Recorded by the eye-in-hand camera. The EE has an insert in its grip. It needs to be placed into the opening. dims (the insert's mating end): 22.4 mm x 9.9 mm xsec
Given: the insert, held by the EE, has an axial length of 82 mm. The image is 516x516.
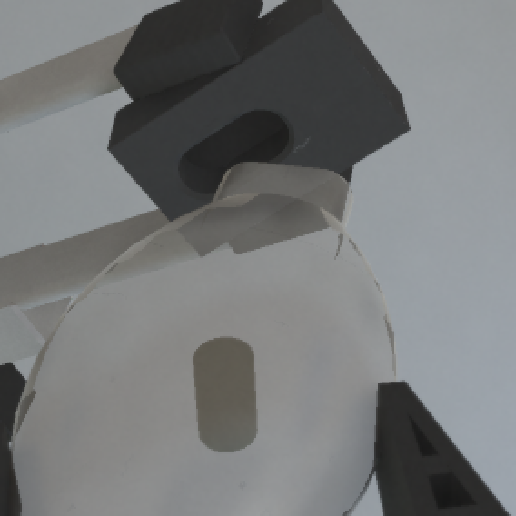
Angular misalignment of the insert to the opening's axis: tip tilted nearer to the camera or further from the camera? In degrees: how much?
nearer, 4°
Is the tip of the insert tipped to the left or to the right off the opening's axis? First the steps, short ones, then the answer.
Tip at (288, 188)
50 mm back along its center line: (205, 404)
If it were straight, that would be at (299, 388)
The difference has a component of 94.5 px to the left
At about 7.78 px/mm, that's 94.5 / 7.78 = 12.1 mm
Its rear end leans asin(12.1 / 50) = 14° that way, so its tip points to the right
So: right
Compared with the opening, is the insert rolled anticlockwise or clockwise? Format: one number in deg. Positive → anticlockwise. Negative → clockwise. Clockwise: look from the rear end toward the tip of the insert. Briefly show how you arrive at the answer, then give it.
Across its tip, its midline runs from (227, 182) to (350, 195)
Matched to the opening, that would run from (239, 211) to (339, 164)
So it's rolled about 34° clockwise
So: -34
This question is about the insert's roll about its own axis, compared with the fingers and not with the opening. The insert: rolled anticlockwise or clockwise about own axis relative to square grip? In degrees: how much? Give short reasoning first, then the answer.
Across its tip, its midline runs from (227, 182) to (350, 195)
Square in the fingers, that would run from (227, 181) to (350, 195)
So it's rolled about 0°
So: 0°
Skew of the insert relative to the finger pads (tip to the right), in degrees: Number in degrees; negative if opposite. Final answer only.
20
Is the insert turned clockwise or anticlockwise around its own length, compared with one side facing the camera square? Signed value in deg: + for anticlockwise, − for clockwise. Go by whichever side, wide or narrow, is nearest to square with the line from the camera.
19
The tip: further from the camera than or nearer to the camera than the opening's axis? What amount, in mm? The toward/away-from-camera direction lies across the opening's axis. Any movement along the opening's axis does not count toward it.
nearer, 8.1 mm
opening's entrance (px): (233, 155)
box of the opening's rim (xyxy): [177, 112, 289, 195]
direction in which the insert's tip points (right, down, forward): [0.21, -0.47, 0.86]
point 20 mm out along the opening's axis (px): (231, 210)
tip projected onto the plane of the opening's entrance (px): (284, 116)
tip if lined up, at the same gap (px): (230, 230)
